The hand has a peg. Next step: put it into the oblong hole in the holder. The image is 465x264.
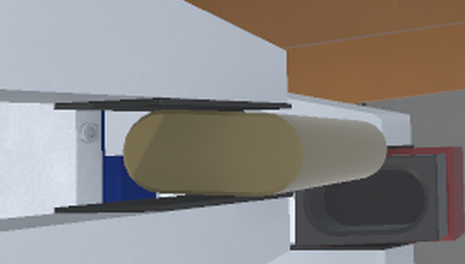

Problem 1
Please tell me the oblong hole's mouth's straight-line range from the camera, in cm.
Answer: 21.3 cm

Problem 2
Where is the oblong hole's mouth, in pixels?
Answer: (366, 200)

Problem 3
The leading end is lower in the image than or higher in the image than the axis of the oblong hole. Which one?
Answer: higher

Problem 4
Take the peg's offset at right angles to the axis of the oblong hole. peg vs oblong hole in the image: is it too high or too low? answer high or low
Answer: high

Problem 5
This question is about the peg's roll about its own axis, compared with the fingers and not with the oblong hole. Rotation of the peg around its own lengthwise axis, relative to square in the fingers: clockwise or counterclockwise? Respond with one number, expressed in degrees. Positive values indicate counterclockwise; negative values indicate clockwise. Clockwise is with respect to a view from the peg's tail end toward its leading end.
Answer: -4

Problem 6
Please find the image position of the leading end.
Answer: (325, 148)

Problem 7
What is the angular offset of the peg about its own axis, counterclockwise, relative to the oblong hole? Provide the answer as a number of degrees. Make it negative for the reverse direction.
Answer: -4

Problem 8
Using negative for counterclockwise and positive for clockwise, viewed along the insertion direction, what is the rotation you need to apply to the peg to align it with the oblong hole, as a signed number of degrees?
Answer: -4°

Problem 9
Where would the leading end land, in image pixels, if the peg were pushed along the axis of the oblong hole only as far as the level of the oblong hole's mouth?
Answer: (360, 147)

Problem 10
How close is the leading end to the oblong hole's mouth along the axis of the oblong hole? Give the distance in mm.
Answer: Unclear from nearly end-on: roughly 16 to 39 mm. A look from the side would help.
